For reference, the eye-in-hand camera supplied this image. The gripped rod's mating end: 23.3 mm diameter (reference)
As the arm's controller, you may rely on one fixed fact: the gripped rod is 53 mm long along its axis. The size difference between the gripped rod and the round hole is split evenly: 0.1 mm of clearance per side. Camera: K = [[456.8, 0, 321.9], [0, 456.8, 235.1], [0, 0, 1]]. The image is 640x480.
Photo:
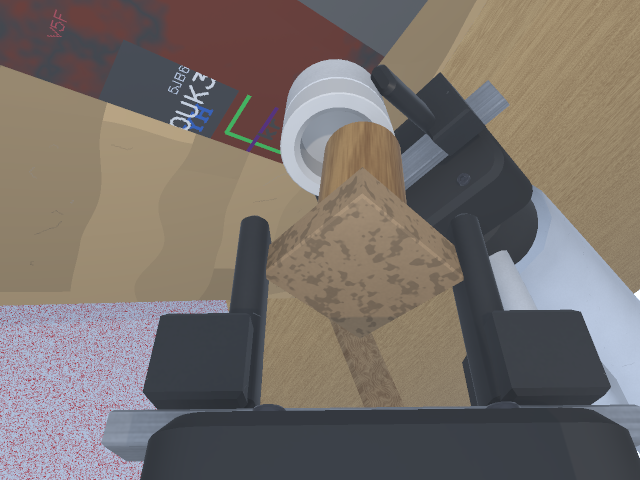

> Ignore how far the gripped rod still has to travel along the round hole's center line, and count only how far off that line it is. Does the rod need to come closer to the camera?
Yes.

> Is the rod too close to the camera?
No.

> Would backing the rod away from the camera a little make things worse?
Yes

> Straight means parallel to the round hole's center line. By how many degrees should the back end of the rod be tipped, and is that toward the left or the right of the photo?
5°, toward the right.

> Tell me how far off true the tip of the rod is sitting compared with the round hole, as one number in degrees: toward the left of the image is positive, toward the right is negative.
-5°

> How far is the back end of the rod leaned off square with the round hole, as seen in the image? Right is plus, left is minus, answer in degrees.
-5°

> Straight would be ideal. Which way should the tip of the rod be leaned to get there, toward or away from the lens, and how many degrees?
Away from the lens, 5°

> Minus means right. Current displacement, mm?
-7.3 mm

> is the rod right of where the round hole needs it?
yes
